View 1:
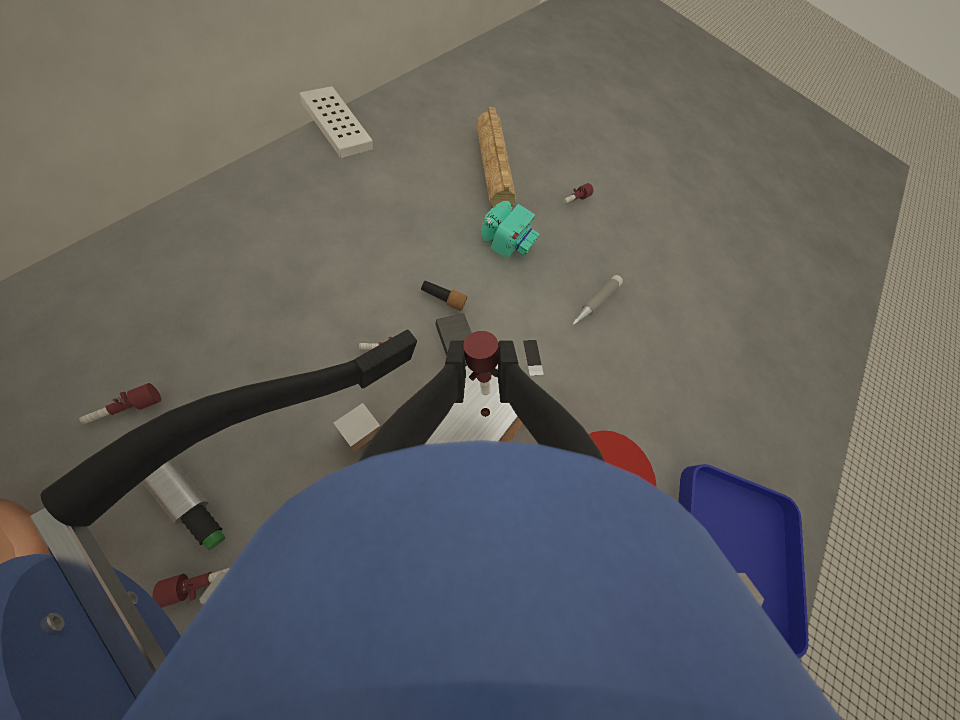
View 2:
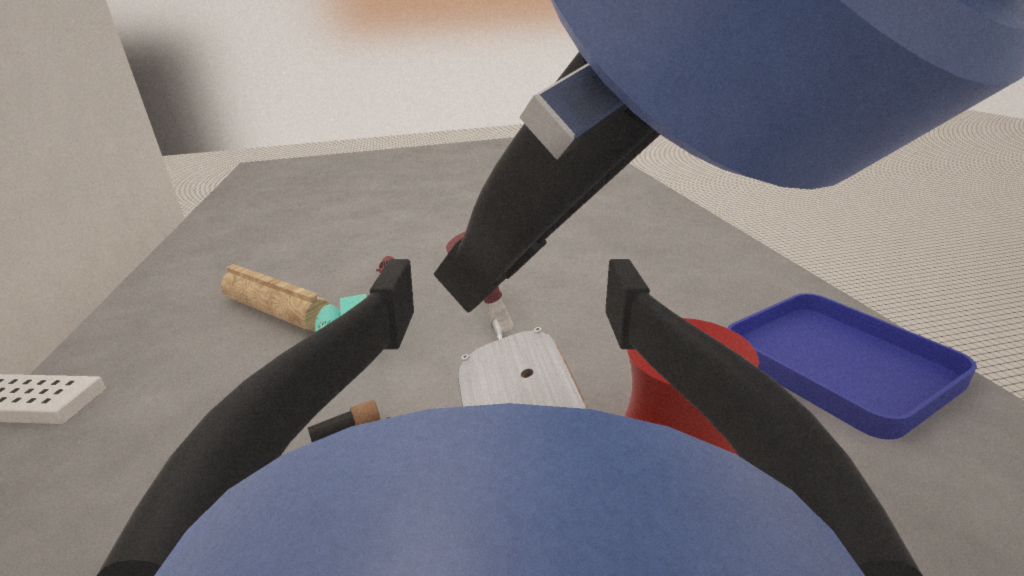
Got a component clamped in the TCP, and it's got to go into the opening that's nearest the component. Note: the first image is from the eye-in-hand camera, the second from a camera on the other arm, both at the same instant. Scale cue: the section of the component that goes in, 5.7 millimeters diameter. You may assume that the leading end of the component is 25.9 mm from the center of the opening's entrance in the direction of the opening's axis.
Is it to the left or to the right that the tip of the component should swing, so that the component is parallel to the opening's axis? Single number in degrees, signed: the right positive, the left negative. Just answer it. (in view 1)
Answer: -4
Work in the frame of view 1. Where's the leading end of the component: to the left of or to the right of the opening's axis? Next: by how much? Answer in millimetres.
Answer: 0 mm
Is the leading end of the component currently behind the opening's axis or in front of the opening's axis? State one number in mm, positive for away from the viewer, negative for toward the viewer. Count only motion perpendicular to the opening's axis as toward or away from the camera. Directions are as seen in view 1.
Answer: 1
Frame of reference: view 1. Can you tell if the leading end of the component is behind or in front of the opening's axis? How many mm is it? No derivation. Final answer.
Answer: behind, 1 mm
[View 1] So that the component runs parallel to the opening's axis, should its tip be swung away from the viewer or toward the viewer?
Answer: away
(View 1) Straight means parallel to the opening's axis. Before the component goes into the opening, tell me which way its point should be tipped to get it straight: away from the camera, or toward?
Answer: Away
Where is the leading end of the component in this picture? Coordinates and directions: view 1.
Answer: (485, 391)
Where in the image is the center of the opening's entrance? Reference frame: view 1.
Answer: (485, 412)
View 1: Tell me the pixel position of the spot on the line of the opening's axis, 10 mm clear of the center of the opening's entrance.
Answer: (485, 405)
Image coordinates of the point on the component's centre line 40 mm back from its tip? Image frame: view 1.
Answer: (481, 349)
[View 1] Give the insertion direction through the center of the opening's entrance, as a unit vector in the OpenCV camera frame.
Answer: [0.00, 0.53, 0.85]
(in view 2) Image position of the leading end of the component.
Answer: (507, 327)
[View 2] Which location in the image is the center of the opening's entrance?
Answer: (527, 373)
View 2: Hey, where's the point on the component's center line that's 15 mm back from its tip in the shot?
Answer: (494, 299)
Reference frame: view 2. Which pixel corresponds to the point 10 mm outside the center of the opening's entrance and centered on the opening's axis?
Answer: (520, 356)
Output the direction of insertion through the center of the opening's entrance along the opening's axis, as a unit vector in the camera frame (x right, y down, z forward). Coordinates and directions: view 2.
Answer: [0.30, 0.82, 0.49]
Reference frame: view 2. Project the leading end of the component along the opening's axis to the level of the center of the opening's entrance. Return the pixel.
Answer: (525, 372)
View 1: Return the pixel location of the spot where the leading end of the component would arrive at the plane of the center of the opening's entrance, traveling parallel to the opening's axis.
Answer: (485, 410)
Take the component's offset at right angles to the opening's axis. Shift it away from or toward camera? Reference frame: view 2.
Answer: Toward
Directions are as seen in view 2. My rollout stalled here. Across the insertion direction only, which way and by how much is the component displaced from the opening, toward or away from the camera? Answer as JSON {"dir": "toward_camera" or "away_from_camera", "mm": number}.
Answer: {"dir": "away_from_camera", "mm": 1}
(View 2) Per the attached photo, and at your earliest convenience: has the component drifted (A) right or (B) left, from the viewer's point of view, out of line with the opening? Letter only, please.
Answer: B
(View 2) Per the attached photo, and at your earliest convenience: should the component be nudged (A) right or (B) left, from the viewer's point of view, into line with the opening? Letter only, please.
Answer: A
